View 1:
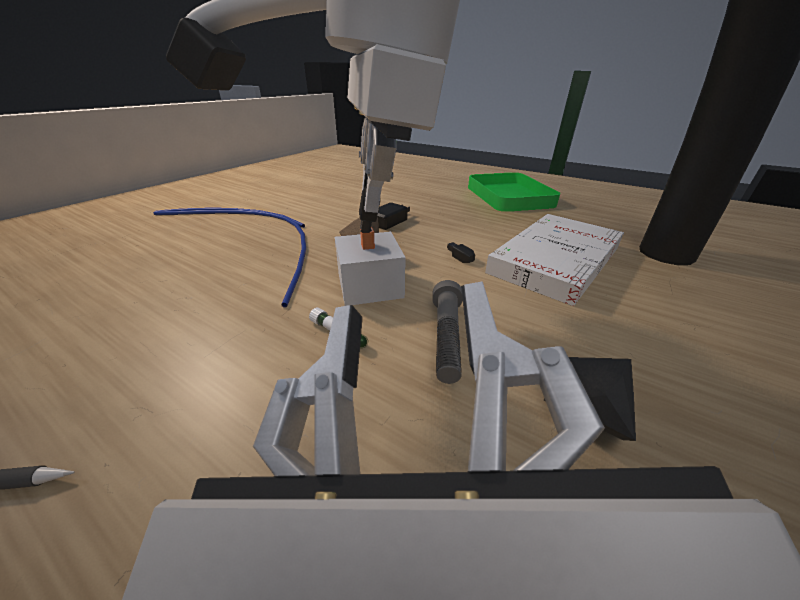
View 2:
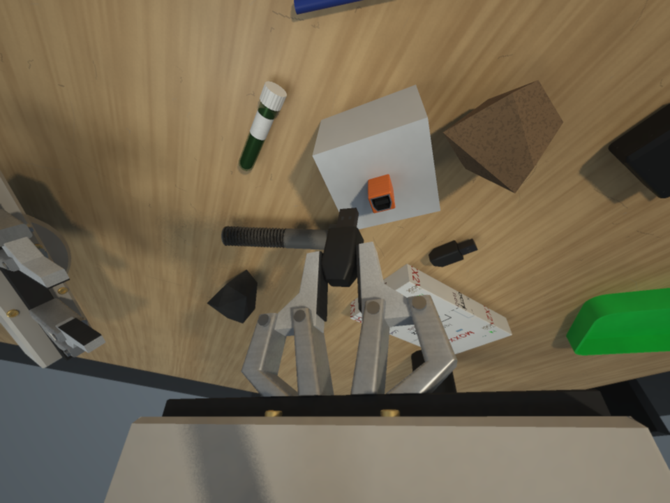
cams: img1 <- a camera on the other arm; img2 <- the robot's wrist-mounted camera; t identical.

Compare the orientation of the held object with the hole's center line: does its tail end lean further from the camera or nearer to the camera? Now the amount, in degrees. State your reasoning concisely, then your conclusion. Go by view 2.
If it were straight, the held object would be seen about 40° from end-on
It's seen about 54° from end-on
Its tail end leans 54 - 40 = 14° further from the camera, so its leading end points nearer to the camera
=> further, 14°
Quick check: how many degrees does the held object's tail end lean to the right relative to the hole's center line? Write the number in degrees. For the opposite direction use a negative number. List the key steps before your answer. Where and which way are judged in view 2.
Leading end at [350, 212]
30 mm back along its center line: [340, 270]
If it were straight, that would be at [347, 262]
The difference has a component of 8.8 px to the left
At about 2.45 px/mm, that's 8.8 / 2.45 = 3.6 mm
Its tail end leans asin(3.6 / 30) = 7° that way, so its leading end points to the right
=> -7
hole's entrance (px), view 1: [367, 230]
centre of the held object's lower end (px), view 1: [364, 230]
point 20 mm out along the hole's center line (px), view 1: [365, 206]
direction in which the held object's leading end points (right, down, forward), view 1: [-0.23, 0.72, 0.66]
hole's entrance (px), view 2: [381, 203]
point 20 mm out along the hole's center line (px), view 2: [383, 232]
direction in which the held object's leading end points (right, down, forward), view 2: [0.17, -0.87, 0.46]
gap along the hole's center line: 6.0 mm
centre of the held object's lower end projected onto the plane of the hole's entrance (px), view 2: [350, 204]
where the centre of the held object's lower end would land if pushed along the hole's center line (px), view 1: [365, 237]
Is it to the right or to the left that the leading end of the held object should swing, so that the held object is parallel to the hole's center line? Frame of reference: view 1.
right
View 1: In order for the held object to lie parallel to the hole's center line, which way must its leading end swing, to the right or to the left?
right
